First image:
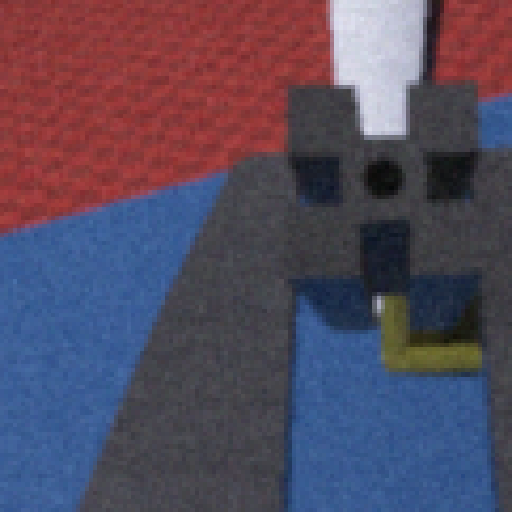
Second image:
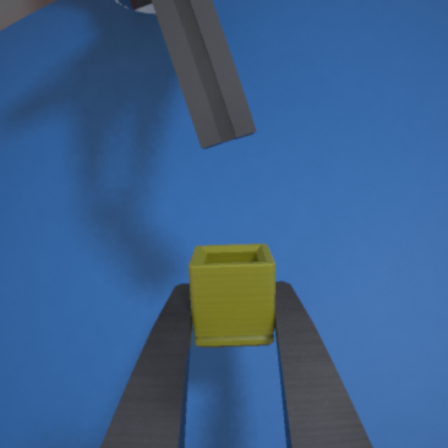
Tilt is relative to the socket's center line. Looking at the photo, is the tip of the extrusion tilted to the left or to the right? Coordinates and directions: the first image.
To the left.
